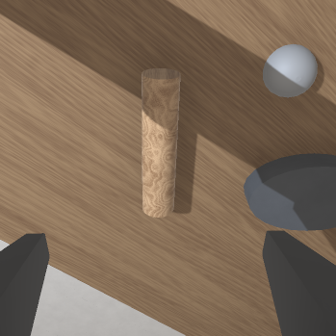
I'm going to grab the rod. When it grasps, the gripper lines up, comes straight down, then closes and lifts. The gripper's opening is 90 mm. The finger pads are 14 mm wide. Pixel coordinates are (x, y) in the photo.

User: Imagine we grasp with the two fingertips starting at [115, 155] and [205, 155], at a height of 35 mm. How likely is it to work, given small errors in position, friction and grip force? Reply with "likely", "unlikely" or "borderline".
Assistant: unlikely
